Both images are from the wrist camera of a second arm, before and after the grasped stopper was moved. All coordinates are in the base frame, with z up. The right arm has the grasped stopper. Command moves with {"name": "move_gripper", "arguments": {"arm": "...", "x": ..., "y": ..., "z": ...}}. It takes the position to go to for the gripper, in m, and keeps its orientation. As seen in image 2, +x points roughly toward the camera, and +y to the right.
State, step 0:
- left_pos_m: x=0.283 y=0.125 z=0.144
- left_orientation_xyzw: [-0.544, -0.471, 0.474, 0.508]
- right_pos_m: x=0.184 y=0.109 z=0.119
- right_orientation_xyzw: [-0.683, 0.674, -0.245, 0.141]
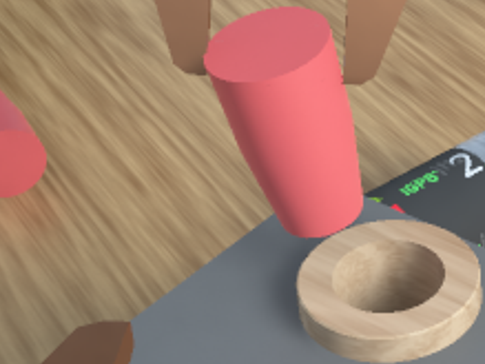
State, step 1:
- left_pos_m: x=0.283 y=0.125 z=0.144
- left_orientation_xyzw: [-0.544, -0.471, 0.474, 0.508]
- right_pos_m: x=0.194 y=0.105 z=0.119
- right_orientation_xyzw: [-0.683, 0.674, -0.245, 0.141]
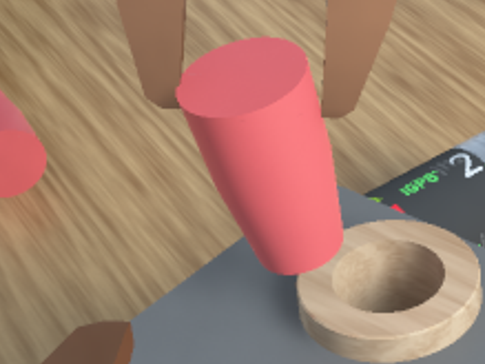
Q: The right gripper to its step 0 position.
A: {"name": "move_gripper", "arguments": {"arm": "right", "x": 0.184, "y": 0.109, "z": 0.119}}
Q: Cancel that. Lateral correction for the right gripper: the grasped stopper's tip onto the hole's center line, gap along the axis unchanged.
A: {"name": "move_gripper", "arguments": {"arm": "right", "x": 0.194, "y": 0.121, "z": 0.119}}
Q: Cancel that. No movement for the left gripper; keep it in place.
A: {"name": "move_gripper", "arguments": {"arm": "left", "x": 0.283, "y": 0.125, "z": 0.144}}
